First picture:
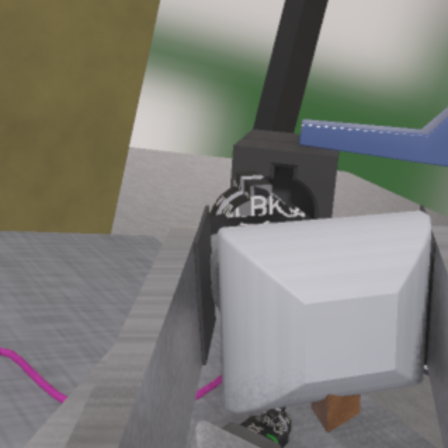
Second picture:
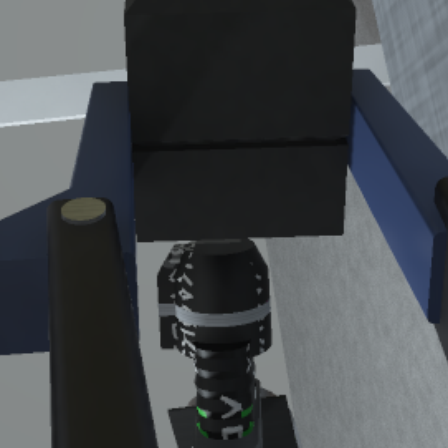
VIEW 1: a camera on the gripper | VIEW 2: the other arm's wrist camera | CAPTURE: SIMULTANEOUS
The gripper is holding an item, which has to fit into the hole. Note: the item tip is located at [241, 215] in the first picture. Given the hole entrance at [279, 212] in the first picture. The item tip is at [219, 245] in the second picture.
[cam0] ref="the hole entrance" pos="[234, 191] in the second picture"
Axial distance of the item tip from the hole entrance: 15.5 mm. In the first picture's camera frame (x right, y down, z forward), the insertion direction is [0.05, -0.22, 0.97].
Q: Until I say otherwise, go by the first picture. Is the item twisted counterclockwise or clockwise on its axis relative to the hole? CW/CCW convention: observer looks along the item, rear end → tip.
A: counterclockwise

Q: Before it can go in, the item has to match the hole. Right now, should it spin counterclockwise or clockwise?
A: clockwise

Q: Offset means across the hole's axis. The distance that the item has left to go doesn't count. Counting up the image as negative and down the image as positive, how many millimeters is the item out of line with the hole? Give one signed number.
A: -3 mm

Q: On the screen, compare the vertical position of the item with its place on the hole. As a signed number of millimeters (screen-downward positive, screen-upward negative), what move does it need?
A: +3 mm

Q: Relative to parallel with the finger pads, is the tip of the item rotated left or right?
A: left

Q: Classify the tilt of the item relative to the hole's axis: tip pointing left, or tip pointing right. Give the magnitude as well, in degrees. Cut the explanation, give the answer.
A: 21.5° left

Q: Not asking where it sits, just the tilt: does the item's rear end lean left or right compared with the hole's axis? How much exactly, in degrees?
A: 21.5° right

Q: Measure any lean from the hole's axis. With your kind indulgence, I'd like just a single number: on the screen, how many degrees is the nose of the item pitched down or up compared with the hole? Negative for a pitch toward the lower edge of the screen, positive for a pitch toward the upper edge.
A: +3.5°
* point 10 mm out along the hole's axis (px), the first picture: [275, 222]
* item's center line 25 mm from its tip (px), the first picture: [272, 249]
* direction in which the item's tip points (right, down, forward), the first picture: [-0.32, -0.27, 0.91]
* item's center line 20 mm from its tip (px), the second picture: [225, 360]
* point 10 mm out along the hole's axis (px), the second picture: [234, 243]
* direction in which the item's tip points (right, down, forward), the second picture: [-0.05, -1.00, -0.05]
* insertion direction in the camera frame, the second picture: [-0.02, -0.91, -0.42]
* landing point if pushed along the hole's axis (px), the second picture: [218, 167]
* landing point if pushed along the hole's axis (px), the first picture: [250, 201]

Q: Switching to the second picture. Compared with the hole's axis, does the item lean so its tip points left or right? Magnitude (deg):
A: 2.6° left

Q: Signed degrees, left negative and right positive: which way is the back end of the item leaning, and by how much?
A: +2.6°
